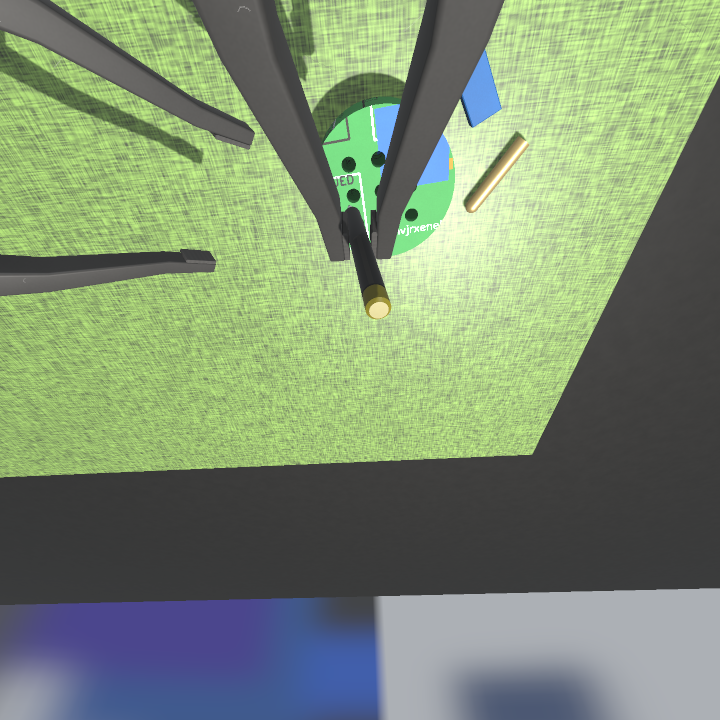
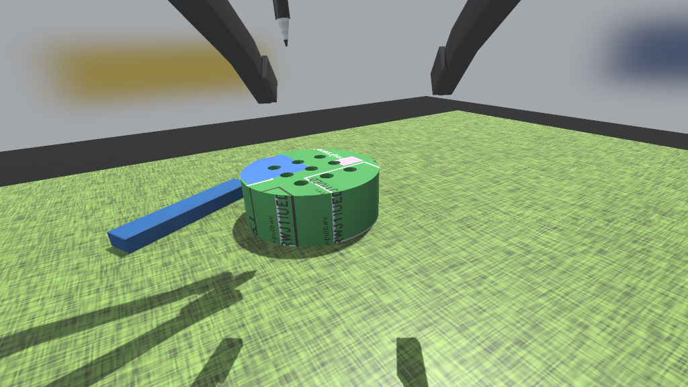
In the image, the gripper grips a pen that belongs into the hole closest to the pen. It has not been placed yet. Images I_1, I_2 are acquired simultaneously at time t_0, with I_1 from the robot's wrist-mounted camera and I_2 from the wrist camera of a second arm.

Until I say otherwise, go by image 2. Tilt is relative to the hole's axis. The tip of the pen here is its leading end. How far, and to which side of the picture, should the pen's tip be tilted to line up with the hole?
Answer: 2.7° to the left

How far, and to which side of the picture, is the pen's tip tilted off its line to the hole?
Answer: 2.7° to the right

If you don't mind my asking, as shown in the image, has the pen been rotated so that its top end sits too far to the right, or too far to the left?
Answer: Its top end sits 2.7° too far to the left.

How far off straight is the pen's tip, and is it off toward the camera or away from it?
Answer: 5.2°, toward the camera

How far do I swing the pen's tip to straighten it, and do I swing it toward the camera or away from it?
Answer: 5.2°, away from the camera

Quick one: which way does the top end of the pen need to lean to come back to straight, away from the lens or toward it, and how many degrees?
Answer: Toward the lens, 5.2°

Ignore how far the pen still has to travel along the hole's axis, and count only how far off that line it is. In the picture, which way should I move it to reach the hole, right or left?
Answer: right

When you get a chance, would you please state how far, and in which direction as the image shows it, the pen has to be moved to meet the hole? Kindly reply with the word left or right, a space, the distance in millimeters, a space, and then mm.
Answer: right 1.3 mm

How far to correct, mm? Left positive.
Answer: -1.3 mm
